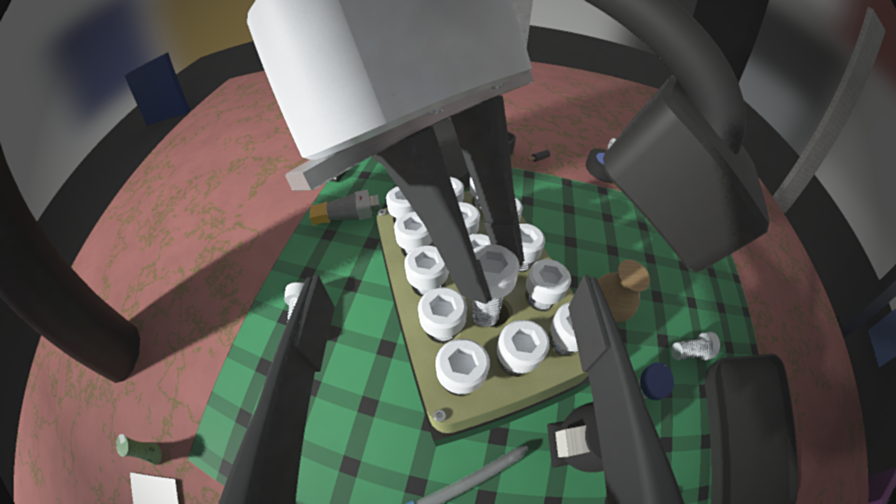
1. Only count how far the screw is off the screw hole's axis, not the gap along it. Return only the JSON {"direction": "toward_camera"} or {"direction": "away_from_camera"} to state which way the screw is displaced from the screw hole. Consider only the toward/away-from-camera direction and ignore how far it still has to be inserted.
{"direction": "toward_camera"}
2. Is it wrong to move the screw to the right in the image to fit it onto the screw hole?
No
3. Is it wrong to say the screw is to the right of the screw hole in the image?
Yes
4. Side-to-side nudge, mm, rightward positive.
5.2 mm
